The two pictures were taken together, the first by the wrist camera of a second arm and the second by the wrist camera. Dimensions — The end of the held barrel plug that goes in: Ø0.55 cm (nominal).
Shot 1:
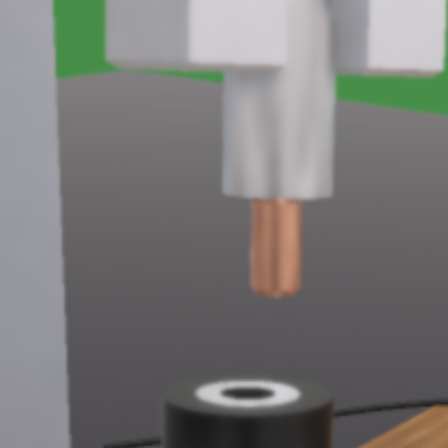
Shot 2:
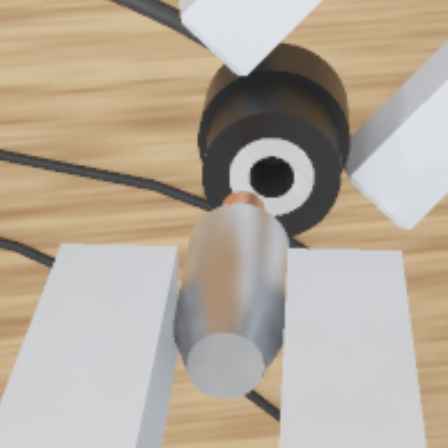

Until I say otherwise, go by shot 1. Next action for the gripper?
Shift the held barrel plug 2.8 mm left and 1.7 mm towards the camera. Then guide it straight in.

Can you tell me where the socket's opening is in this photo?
(247, 393)

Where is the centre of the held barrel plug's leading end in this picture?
(275, 293)

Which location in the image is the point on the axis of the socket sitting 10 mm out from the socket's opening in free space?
(249, 303)

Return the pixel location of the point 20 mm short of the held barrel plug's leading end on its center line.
(279, 109)

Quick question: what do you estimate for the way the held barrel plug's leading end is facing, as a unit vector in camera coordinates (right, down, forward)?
[-0.03, 0.98, 0.18]

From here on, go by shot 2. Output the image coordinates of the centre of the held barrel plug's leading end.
(243, 207)

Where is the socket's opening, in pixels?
(271, 177)

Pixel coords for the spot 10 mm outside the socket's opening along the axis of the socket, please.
(269, 210)

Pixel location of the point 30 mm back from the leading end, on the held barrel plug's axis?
(229, 334)

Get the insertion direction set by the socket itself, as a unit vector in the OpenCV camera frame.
[-0.05, -0.34, 0.94]

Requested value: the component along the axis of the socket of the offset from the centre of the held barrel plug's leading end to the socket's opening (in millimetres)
10.8 mm

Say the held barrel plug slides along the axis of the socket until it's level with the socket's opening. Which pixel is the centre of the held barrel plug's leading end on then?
(247, 172)

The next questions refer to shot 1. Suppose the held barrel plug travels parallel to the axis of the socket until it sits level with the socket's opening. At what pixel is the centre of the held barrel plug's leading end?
(273, 390)

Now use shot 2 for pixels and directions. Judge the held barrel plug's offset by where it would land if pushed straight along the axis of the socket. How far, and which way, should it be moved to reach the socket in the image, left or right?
3.2 mm right

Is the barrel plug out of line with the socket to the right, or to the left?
left
